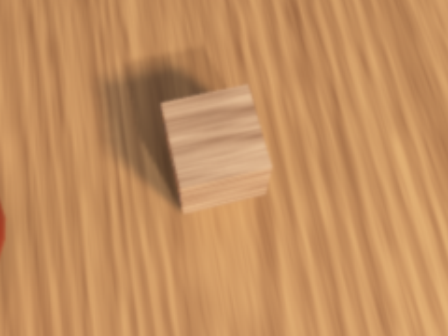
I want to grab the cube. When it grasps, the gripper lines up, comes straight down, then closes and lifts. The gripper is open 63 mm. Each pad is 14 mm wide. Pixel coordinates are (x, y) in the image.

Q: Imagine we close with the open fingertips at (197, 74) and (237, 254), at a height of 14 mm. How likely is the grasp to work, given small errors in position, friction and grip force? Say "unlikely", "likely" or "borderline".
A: likely
